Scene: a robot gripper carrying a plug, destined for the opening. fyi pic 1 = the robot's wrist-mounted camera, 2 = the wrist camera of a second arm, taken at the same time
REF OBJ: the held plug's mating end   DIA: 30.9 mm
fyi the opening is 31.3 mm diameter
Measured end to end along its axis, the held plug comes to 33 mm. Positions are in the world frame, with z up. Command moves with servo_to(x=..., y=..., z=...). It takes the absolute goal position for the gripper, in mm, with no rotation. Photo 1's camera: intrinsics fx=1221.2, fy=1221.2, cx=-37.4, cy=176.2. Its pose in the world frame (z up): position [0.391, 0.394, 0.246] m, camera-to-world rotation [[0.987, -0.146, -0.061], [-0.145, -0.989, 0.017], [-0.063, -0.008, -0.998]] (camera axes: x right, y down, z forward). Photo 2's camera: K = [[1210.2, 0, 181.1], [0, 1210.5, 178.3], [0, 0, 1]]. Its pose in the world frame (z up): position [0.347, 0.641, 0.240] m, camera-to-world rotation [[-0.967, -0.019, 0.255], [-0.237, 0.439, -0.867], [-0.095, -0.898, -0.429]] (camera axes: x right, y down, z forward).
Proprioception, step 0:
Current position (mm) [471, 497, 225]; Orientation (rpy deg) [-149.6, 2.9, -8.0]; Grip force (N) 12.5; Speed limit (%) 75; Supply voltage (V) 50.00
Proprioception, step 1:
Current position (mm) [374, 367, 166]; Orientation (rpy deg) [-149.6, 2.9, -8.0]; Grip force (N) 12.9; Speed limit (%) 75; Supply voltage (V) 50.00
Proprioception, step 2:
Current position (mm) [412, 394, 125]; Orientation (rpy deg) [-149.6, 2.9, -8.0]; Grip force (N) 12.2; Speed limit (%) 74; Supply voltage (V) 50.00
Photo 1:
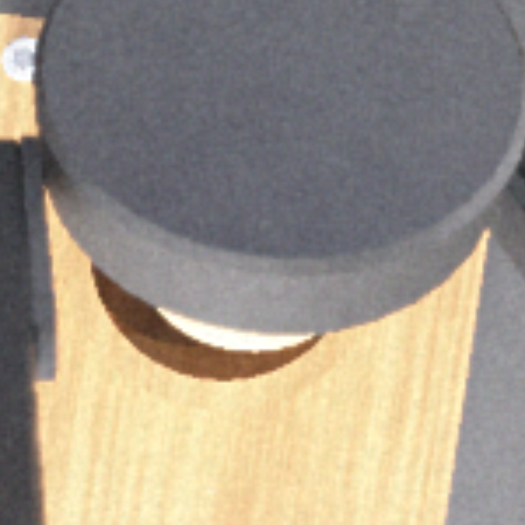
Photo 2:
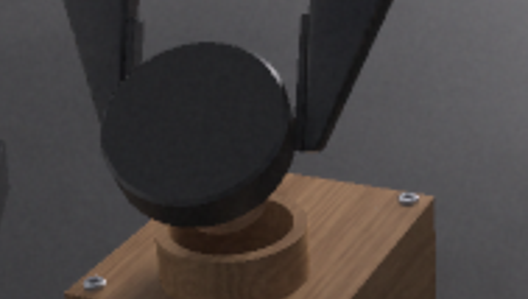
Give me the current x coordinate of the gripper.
412 mm
